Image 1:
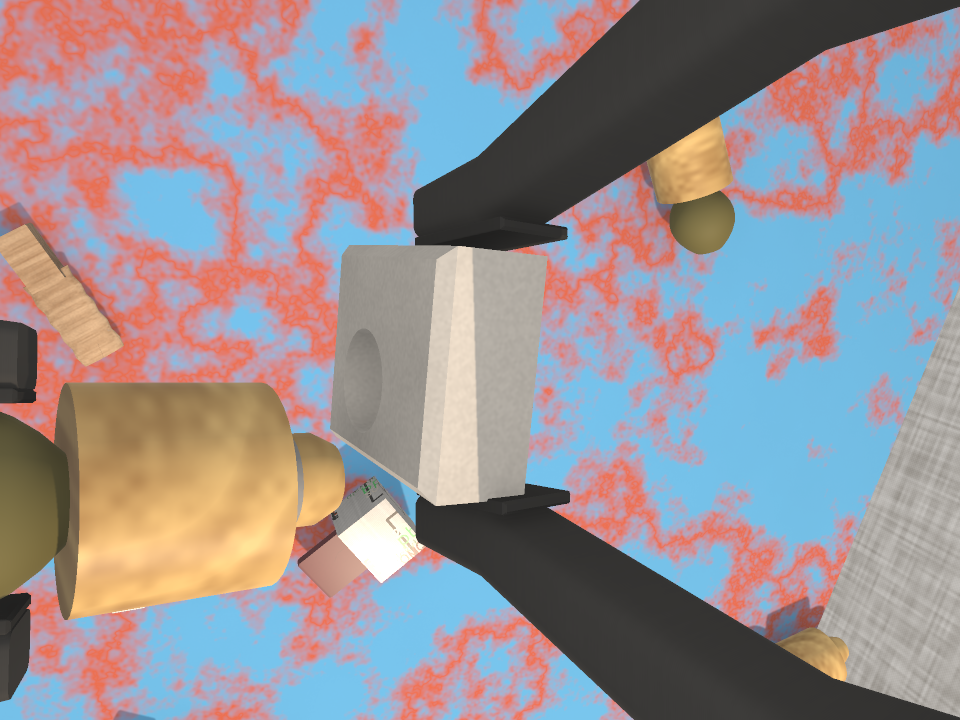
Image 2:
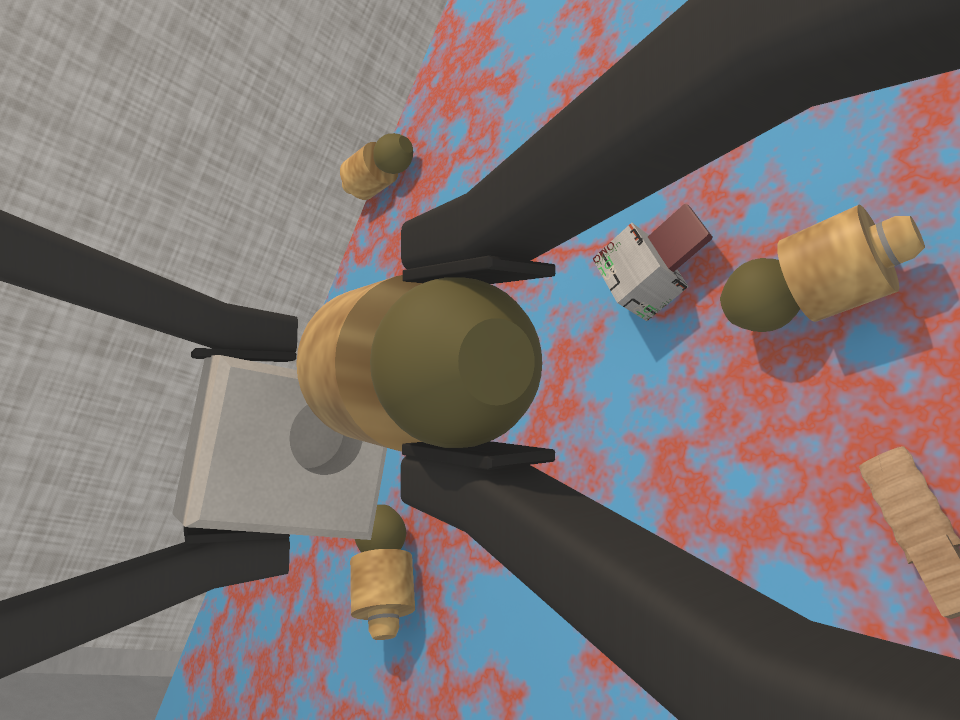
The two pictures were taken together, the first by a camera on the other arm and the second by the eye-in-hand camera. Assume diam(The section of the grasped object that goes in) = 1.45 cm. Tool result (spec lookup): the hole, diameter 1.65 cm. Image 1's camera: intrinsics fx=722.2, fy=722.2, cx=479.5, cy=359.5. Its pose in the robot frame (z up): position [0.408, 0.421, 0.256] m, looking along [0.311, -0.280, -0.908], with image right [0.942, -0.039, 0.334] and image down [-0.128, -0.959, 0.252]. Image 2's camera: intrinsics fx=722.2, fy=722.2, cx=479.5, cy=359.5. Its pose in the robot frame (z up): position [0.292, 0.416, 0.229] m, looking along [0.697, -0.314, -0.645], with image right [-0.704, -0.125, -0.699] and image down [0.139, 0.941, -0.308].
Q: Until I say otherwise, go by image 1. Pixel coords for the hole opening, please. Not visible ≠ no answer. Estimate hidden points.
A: [361, 380]

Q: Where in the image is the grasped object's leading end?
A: [330, 476]

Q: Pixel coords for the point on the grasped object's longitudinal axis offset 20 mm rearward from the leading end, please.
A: [201, 487]

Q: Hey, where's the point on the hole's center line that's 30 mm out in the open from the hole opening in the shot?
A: [156, 378]

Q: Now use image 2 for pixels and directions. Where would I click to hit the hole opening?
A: [327, 436]

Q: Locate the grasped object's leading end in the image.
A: [355, 364]

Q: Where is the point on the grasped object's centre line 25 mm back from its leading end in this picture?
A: [396, 363]

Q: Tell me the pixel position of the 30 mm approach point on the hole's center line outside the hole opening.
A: [387, 450]

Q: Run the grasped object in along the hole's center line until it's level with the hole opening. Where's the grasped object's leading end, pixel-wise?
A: [349, 364]

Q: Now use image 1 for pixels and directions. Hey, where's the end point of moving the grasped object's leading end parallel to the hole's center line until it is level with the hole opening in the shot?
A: [350, 475]

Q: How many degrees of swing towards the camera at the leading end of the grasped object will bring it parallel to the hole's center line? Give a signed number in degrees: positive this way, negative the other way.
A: 5

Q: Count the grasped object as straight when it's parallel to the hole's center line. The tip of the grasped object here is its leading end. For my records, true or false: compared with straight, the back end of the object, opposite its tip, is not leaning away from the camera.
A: True

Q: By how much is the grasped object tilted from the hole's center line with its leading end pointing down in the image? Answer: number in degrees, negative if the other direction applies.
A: -1

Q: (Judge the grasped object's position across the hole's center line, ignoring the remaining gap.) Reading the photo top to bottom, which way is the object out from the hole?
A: Toward the bottom

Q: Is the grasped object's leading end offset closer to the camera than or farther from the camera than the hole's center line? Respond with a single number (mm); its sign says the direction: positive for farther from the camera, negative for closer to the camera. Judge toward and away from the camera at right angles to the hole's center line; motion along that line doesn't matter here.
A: 5.5

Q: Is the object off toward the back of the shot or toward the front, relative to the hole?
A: Toward the back

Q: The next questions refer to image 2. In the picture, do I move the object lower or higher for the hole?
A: Move it lower in the picture.

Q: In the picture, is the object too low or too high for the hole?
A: It's too high in the picture.

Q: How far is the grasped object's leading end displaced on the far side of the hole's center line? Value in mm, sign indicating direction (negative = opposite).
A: 2.7
